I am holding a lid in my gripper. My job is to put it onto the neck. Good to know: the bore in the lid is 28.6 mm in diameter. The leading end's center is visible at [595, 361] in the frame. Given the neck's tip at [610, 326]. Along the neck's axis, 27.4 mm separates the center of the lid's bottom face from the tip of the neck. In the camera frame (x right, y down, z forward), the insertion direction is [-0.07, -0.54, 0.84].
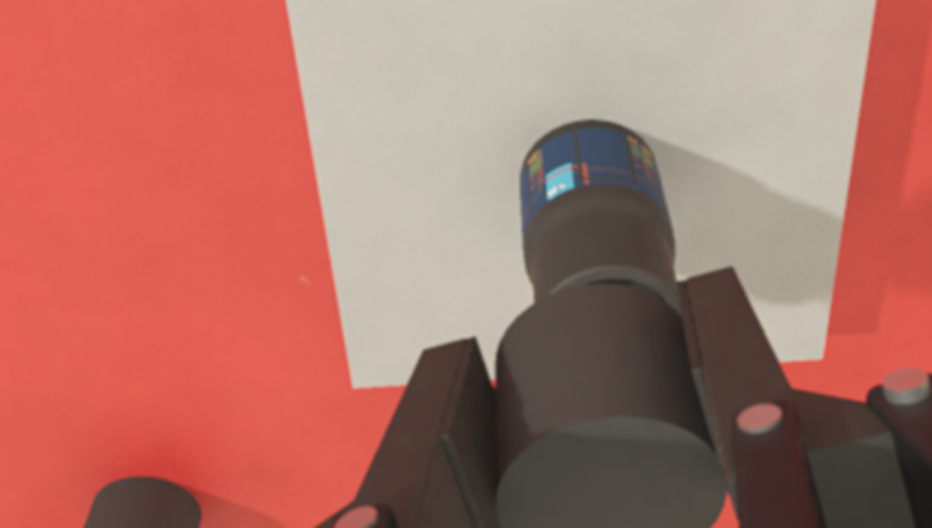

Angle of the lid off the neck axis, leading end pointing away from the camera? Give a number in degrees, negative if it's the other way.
0
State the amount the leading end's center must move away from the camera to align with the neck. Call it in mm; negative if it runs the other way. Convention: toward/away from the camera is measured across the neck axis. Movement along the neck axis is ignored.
+18.1
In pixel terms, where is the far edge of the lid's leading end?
[605, 431]
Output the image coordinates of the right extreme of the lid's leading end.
[695, 347]
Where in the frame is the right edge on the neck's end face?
[681, 316]
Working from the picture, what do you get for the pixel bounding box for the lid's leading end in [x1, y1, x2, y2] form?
[495, 283, 695, 432]
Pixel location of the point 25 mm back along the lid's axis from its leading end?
[611, 489]
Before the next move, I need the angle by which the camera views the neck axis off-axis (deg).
42°
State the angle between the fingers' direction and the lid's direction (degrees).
18°
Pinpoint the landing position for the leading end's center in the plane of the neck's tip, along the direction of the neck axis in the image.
[581, 252]
